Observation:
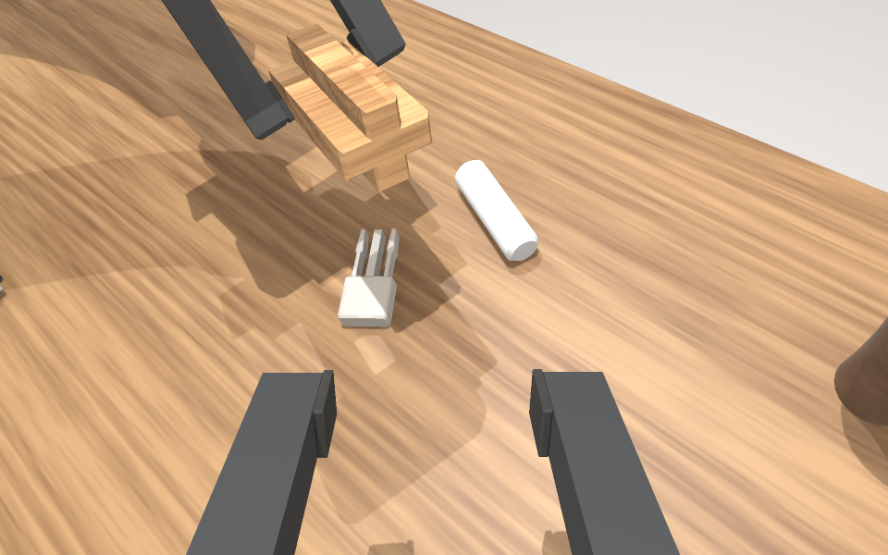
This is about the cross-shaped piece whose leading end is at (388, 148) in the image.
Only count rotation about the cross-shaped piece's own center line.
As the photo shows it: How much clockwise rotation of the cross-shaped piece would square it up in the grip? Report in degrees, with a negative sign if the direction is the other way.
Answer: -11
